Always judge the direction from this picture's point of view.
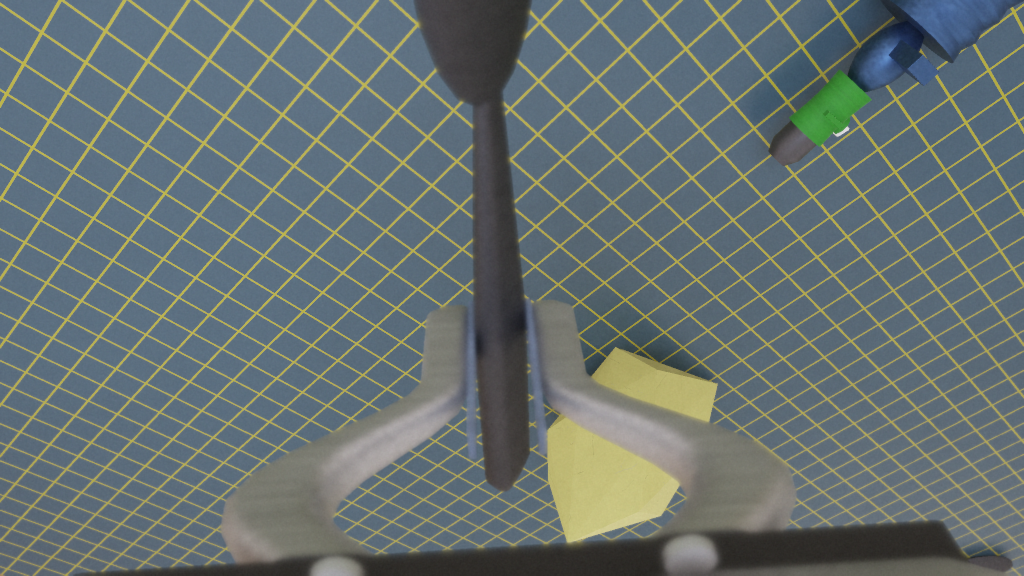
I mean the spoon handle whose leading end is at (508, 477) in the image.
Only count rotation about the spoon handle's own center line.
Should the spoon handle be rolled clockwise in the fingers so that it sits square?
no
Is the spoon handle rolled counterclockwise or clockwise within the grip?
clockwise
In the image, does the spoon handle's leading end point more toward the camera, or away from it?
away
